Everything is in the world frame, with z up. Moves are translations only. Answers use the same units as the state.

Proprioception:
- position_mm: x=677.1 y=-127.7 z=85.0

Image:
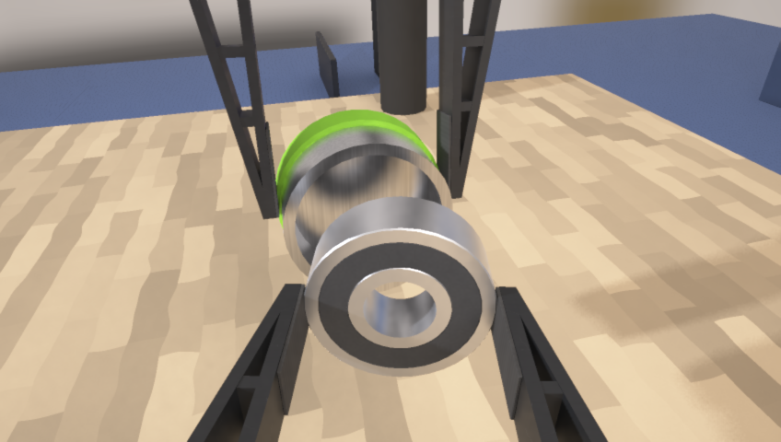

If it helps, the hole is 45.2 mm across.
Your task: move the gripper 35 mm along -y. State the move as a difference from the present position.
x=0.0 y=-35.0 z=0.0
